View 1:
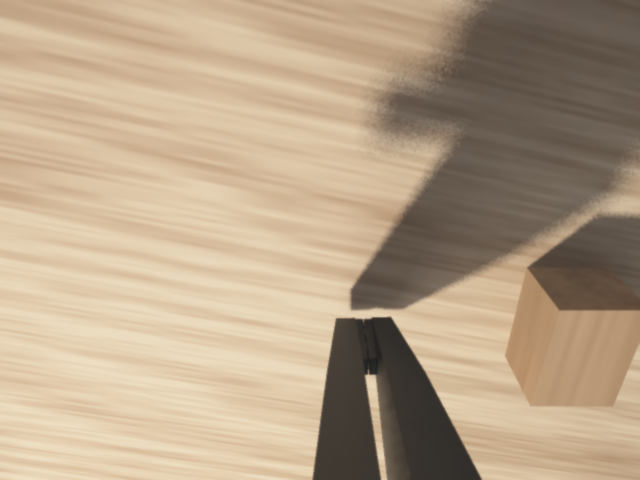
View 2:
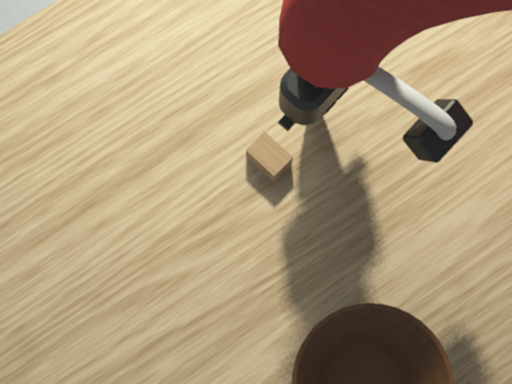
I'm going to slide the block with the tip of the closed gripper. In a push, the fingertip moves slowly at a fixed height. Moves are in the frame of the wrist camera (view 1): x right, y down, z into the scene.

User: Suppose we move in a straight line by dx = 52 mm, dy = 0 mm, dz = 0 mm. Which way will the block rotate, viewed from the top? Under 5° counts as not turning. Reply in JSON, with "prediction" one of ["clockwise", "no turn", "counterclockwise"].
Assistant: {"prediction": "no turn"}
